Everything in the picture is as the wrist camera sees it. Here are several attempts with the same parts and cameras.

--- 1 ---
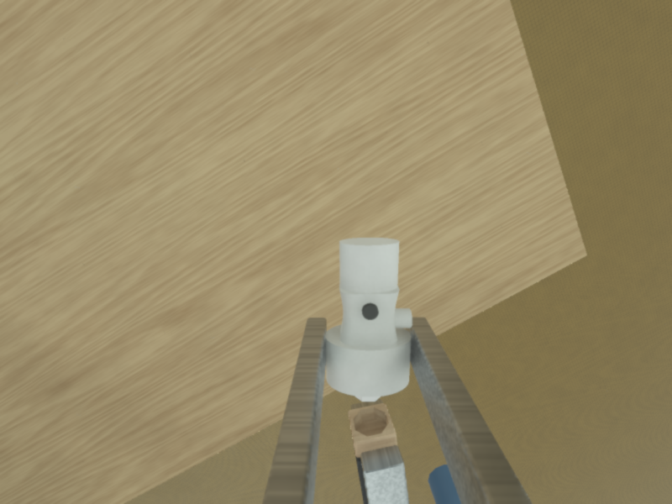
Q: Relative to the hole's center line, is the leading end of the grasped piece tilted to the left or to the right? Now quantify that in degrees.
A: Left, 8°
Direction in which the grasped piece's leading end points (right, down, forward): [0.02, 0.97, 0.25]

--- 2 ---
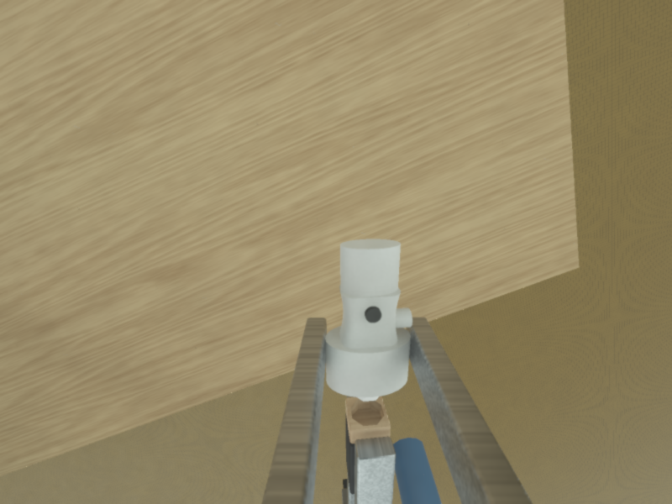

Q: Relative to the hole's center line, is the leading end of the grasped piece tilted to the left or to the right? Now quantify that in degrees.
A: 0°
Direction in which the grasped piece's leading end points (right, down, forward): [0.01, 0.95, 0.30]

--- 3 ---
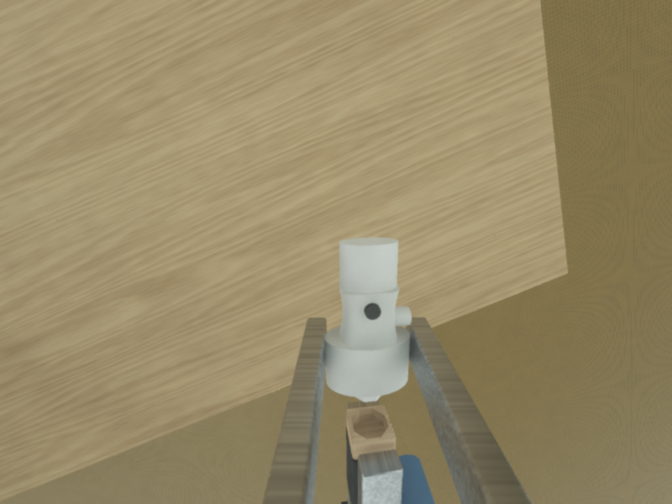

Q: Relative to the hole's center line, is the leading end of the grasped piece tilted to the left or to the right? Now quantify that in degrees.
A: 0°
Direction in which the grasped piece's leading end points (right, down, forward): [0.02, 0.97, 0.25]

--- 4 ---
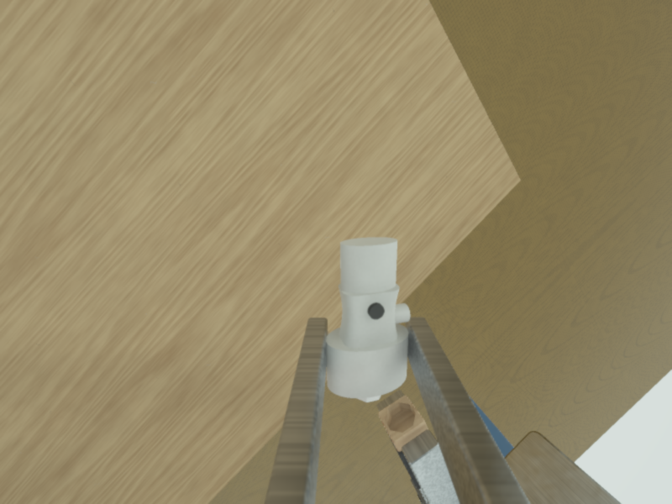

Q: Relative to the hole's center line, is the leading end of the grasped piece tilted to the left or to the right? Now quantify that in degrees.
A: Left, 23°
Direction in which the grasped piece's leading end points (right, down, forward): [0.02, 0.97, 0.25]

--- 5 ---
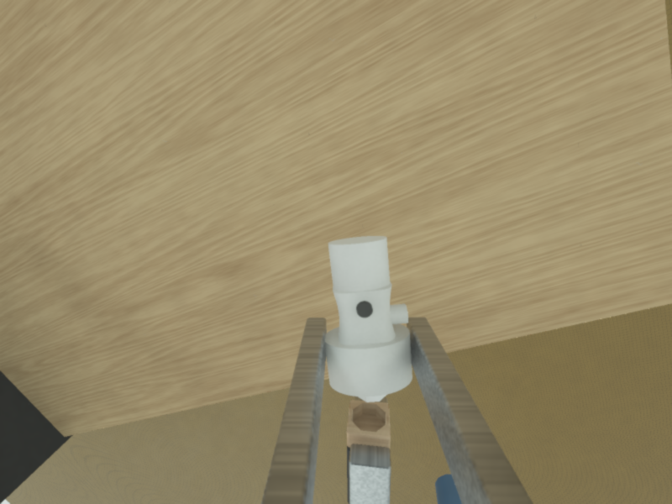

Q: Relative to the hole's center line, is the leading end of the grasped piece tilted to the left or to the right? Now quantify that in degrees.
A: Right, 6°
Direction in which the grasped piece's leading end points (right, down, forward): [0.11, 0.97, 0.21]

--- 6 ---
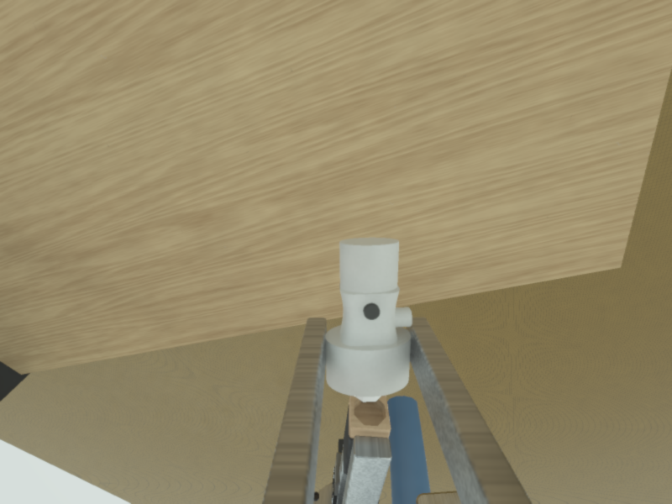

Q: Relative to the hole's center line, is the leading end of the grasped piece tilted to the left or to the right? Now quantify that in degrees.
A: Right, 8°
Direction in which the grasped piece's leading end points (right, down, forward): [0.02, 0.97, 0.25]

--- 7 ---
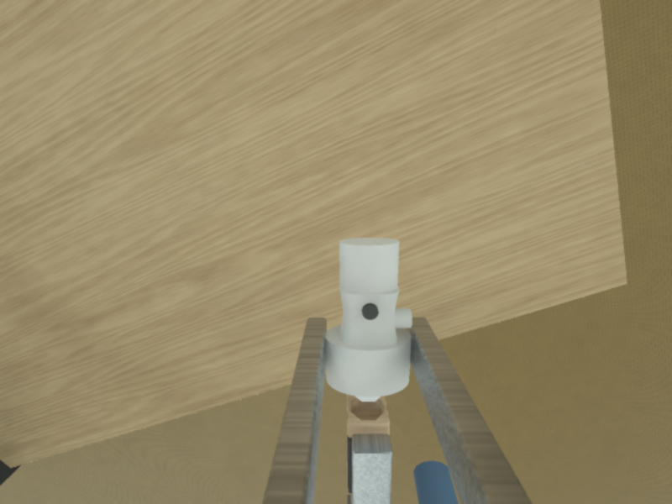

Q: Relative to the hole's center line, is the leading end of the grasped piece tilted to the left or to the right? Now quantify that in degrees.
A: 0°
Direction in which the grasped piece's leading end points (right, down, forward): [0.02, 0.97, 0.25]

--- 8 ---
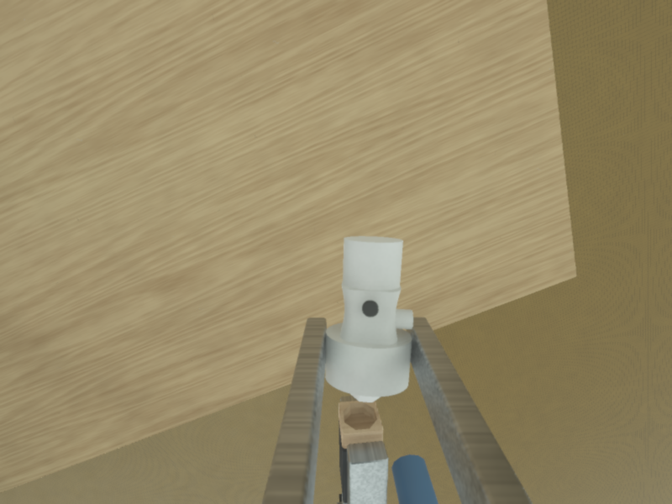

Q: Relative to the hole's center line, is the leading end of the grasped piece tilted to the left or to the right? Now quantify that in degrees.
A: Left, 2°
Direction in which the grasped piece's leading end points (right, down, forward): [-0.02, 0.98, 0.21]
